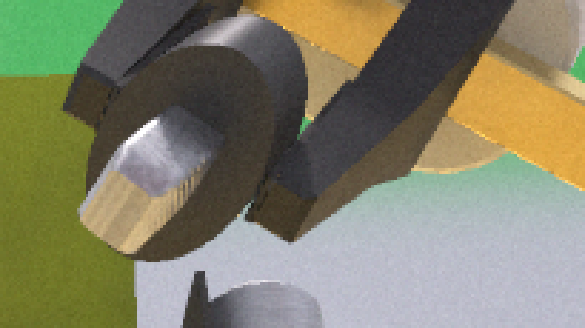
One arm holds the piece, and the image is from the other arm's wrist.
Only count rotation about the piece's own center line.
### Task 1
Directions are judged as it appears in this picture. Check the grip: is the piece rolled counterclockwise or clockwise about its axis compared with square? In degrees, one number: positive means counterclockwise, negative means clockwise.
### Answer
-6

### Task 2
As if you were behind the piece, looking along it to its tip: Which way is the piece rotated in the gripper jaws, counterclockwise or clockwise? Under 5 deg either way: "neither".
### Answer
Counterclockwise
